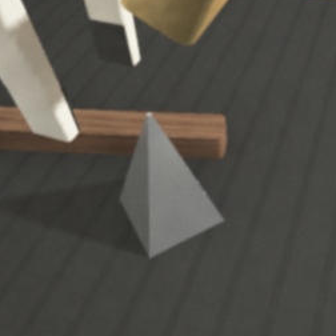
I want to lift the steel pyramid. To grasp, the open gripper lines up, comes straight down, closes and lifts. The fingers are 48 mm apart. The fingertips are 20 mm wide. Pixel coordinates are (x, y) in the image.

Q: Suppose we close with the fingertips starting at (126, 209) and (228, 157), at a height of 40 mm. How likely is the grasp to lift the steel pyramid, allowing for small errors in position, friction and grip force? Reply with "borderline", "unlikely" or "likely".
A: unlikely
